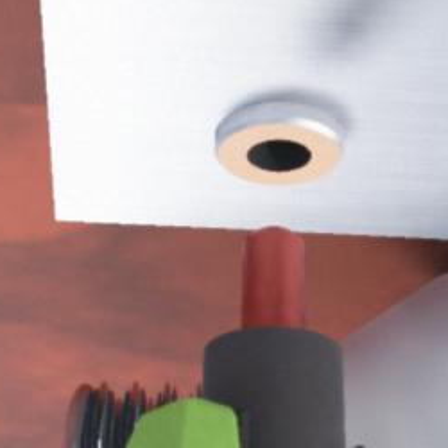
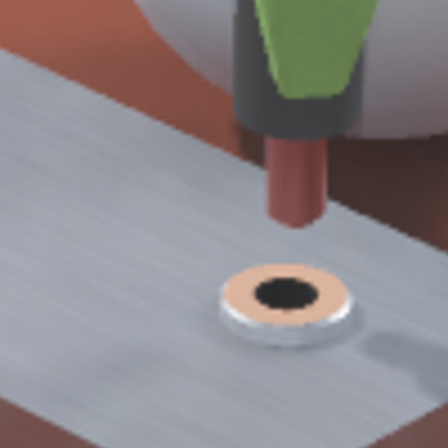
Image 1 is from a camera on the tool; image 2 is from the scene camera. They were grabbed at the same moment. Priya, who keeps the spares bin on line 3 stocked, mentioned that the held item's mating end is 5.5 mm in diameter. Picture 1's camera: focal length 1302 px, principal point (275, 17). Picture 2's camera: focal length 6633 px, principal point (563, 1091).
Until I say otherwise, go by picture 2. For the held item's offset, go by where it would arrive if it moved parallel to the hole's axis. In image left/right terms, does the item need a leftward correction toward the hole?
Yes

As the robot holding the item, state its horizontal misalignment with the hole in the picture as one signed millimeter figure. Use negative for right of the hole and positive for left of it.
-0.7 mm

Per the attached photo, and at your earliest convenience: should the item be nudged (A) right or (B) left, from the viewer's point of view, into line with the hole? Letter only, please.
B
